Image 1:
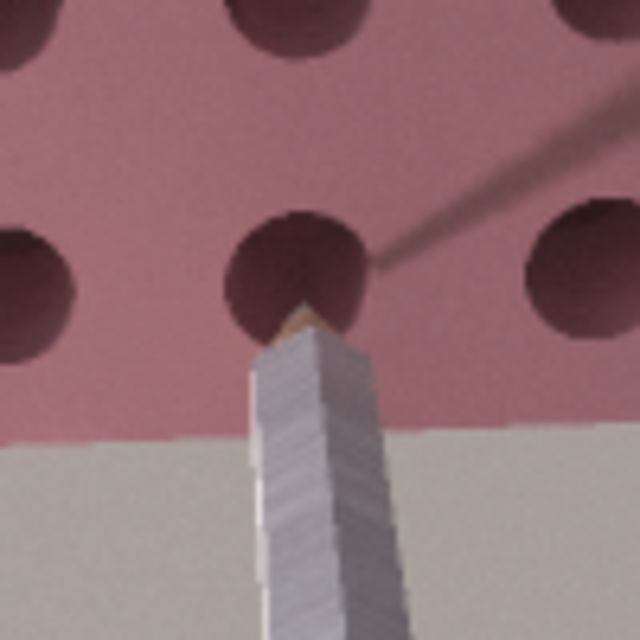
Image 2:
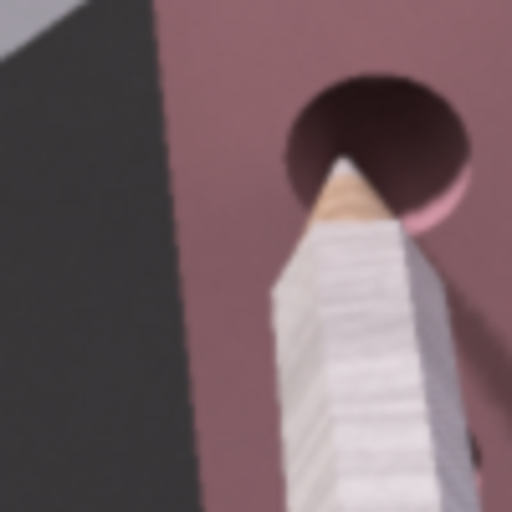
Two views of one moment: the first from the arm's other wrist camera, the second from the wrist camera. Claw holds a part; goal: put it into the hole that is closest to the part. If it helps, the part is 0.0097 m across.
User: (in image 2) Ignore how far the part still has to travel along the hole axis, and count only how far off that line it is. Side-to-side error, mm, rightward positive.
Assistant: -2.2 mm
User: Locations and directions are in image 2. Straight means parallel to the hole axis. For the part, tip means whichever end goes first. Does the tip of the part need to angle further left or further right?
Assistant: Further right
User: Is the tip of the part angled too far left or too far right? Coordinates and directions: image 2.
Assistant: Too far left
